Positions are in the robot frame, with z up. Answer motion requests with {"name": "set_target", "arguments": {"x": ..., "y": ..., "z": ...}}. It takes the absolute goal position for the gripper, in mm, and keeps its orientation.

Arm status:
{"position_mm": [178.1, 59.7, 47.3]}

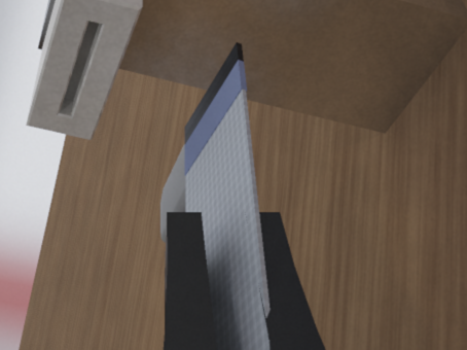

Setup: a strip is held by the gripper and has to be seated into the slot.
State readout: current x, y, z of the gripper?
[178.1, 59.7, 47.3]
